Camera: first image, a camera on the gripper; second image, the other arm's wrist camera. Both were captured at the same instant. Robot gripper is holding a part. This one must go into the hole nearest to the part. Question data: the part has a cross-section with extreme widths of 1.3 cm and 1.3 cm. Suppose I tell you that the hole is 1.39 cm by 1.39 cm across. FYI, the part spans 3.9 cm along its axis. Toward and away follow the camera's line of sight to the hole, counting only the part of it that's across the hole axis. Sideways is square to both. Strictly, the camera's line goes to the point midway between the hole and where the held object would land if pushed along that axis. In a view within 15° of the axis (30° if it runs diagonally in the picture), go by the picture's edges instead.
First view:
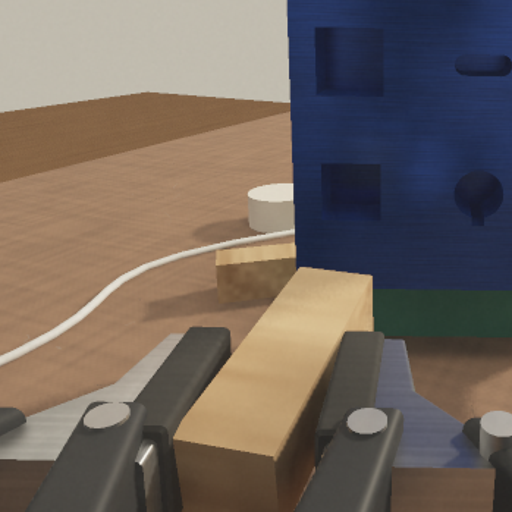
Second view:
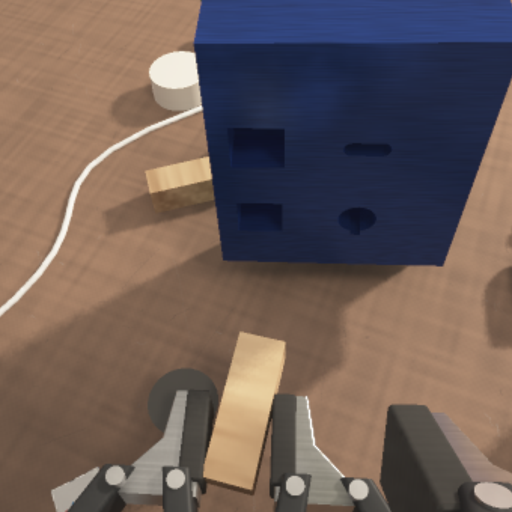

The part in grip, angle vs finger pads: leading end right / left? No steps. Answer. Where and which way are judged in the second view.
right
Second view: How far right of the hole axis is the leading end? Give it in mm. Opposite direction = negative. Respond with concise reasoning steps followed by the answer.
Leading end at (263, 344), hole at (259, 217)
Gap along the axis ≈ 39.3 mm
Pushed straight in, it lands at (268, 234)
Its miss has a component of 9.8 px right
Scale that way ≈ 3.13 px/mm
Offset = 9.8 / 3.13 = 3.1 mm
Answer: 3.1
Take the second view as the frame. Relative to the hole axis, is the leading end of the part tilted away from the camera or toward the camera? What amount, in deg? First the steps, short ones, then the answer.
If it were straight, the part would be seen about 63° from end-on
It's seen about 72° from end-on
Its tail end leans 72 - 63 = 9° away from the camera, so its leading end points toward the camera
Answer: toward, 9°
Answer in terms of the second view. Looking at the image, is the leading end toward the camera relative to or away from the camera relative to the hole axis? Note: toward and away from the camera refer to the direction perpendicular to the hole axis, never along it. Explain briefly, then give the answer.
The second view: leading end at (263, 344), hole at (259, 217)
The first view: leading end at (337, 303), hole at (351, 192)
Let g be the gap along the axis, d the offset away from the second view's camera, and s the offset to the right in the second view
s ≈ 3.1 mm
In the second view it looks 36.1 mm out along the axis: 0.78 g + 0.62 d - 0.01 s = 36.1
In the first view it looks 18.7 mm out along the axis: 0.31 g + 0.89 d - 0.35 s = 18.7
Solving: g = 39.6 mm, d = 8.4 mm
Answer: away
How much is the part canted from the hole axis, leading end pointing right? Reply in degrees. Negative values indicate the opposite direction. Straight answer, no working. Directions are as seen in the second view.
11
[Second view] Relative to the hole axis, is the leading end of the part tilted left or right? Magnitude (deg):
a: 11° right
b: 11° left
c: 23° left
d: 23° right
a
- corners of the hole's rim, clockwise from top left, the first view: (320, 163), (380, 164), (380, 221), (322, 220)
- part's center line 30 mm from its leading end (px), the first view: (259, 432)
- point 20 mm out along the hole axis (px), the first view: (338, 220)
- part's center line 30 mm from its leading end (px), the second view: (236, 451)
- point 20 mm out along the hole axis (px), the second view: (256, 270)
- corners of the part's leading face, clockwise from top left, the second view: (239, 331), (285, 341), (285, 356), (242, 346)
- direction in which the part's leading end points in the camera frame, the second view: [0.25, -0.85, 0.47]
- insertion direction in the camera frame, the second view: [0.07, -0.79, 0.61]
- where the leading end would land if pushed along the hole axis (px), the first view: (362, 227)
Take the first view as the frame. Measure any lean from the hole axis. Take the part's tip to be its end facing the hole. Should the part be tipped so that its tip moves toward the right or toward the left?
Its tip should move toward the left.
